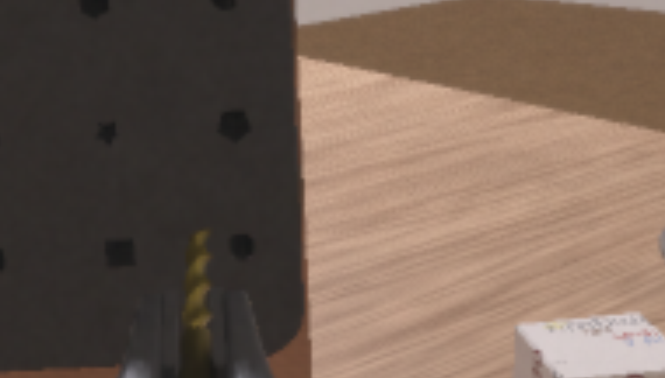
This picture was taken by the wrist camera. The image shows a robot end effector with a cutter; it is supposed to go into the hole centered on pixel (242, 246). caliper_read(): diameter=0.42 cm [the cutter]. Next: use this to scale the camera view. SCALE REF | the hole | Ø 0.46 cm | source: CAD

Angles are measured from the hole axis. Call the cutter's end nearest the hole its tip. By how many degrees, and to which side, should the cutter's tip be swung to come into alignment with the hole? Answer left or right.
2 degrees, right
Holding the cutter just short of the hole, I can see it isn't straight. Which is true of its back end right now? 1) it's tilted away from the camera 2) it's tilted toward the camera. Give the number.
1
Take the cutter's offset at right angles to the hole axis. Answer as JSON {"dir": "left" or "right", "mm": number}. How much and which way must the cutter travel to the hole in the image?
{"dir": "right", "mm": 7.2}
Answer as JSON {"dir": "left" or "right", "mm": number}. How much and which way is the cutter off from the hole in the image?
{"dir": "left", "mm": 7.2}
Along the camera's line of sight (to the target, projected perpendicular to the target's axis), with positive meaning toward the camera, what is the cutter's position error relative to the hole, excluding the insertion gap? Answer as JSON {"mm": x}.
{"mm": 6.0}
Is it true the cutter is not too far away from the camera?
Yes
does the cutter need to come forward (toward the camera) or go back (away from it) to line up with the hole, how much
back, 6.0 mm
